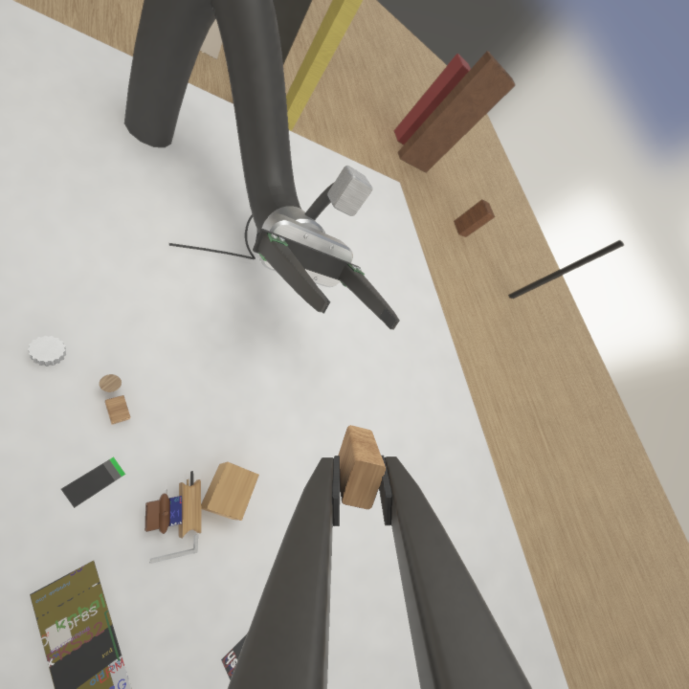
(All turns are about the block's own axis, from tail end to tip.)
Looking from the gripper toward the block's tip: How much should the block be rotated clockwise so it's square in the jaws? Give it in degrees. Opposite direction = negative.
-17.7

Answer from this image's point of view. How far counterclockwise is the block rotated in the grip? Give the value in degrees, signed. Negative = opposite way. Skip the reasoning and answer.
-17.7

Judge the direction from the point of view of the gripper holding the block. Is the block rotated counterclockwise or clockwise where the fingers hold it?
Clockwise
